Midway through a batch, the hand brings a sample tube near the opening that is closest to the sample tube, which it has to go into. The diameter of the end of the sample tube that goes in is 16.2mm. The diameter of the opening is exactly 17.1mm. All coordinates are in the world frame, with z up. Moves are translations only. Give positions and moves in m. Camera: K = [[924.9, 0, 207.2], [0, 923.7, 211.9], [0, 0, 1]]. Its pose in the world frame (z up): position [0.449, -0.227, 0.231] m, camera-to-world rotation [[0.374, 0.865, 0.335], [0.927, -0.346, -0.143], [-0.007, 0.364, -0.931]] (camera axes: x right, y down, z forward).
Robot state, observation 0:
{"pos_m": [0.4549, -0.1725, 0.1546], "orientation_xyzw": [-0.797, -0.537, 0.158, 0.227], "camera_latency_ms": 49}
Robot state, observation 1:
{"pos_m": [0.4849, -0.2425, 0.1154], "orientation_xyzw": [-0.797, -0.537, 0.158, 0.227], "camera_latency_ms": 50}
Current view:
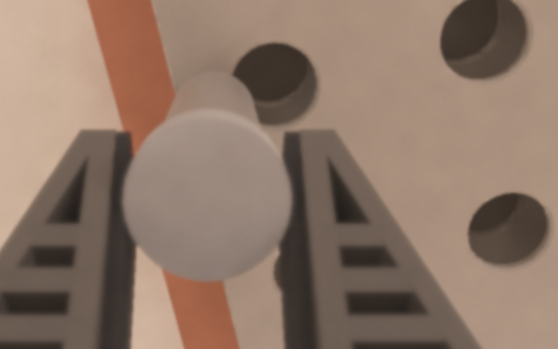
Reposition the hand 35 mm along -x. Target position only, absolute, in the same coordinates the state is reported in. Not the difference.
[0.4499, -0.2425, 0.1154]
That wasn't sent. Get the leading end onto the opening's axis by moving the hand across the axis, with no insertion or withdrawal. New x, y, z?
[0.4851, -0.2296, 0.1154]
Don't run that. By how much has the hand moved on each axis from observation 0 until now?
[0.0300, -0.0700, -0.0392]
